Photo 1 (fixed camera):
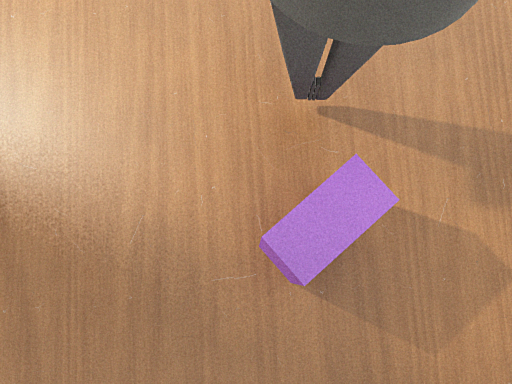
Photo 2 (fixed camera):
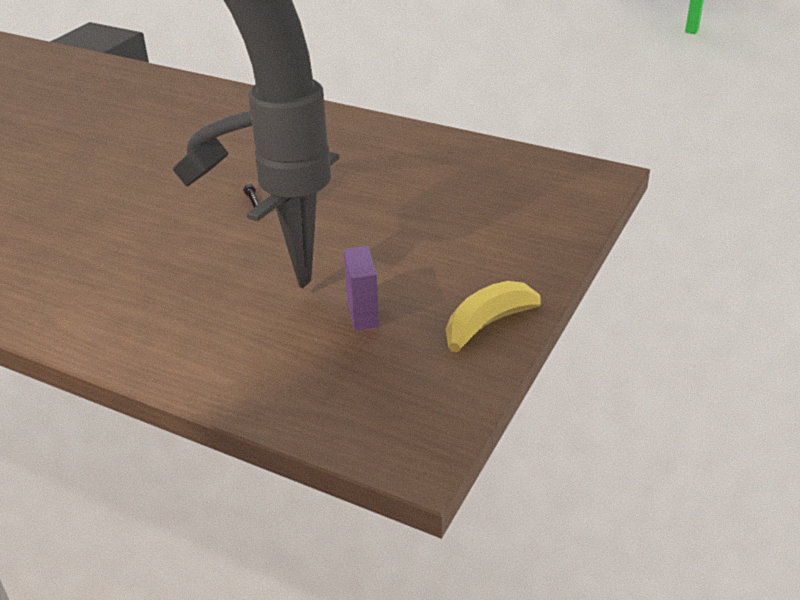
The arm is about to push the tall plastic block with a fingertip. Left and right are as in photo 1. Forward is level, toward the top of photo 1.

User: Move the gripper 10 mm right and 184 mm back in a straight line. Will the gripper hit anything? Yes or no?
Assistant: Yes
